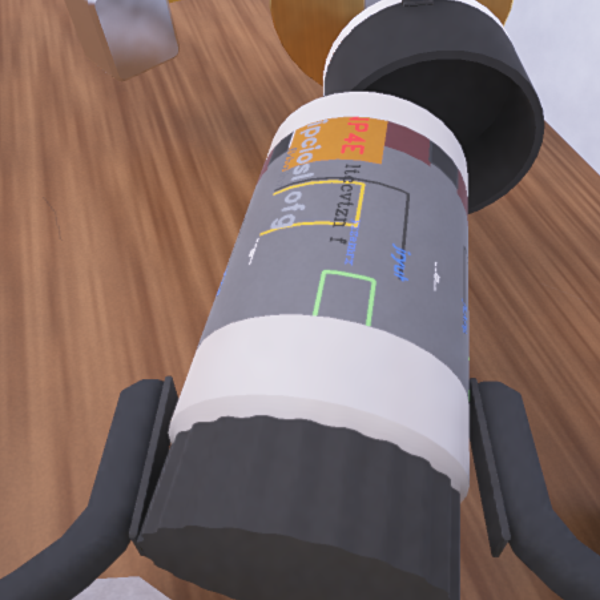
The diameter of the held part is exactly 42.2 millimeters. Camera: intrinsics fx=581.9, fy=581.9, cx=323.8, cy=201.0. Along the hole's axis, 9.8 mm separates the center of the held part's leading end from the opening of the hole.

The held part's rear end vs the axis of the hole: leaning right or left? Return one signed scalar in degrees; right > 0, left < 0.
-10.4
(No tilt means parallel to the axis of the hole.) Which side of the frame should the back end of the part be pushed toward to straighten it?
Right
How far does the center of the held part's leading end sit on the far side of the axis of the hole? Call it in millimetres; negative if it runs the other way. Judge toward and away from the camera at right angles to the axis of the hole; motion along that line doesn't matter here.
-5.7
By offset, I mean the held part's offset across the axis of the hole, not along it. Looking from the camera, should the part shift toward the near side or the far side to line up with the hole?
Far side
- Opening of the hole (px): [433, 147]
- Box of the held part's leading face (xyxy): [281, 94, 457, 228]
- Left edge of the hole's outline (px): [335, 165]
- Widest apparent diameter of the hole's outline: 205 px
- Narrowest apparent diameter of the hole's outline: 155 px
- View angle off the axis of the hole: 39.9°
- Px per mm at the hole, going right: 4.4
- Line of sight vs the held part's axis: 42.0°
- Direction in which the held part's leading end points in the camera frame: [0.17, -0.70, 0.69]
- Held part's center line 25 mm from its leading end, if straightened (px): [375, 256]
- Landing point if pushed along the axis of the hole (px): [364, 140]
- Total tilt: 10.4°
